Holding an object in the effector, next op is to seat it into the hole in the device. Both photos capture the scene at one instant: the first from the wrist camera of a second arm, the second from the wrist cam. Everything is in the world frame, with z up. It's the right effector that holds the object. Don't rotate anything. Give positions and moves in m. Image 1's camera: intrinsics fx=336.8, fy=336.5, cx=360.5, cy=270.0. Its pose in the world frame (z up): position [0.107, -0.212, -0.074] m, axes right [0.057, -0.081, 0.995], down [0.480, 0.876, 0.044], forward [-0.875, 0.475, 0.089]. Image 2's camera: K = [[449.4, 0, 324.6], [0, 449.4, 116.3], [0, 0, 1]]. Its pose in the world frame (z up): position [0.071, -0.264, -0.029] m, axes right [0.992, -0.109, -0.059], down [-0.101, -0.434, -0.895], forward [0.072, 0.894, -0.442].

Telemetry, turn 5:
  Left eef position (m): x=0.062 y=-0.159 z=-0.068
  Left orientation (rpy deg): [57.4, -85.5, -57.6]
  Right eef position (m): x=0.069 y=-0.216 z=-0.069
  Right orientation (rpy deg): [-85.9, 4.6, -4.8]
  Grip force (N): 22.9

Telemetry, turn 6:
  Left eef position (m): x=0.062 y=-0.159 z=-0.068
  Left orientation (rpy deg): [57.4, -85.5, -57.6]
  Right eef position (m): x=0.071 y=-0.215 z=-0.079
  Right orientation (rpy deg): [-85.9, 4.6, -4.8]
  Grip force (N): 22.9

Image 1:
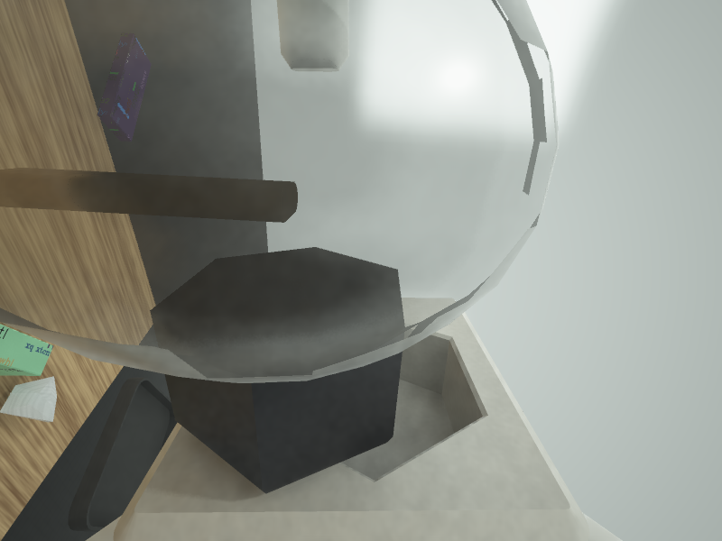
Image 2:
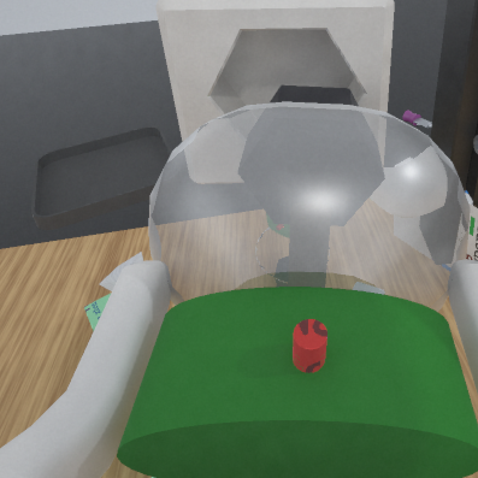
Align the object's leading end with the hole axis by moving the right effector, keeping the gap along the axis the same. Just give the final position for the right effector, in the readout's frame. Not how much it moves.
x=0.066 y=-0.215 z=-0.069
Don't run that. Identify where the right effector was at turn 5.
x=0.069 y=-0.216 z=-0.069
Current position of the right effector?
x=0.071 y=-0.215 z=-0.079
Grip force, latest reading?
22.9 N
